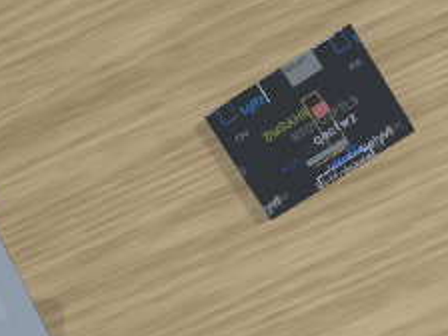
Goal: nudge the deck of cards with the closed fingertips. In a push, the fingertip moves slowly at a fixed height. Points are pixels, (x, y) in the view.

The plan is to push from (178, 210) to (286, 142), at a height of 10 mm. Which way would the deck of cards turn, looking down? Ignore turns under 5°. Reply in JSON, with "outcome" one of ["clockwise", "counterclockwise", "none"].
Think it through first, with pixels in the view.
In the view, it goes mostly right.
The center of mass is at (312, 124).
The push's line passes through the center of mass.
Pushing right, through the center of mass, slides it with almost no turn.
Answer: {"outcome": "none"}
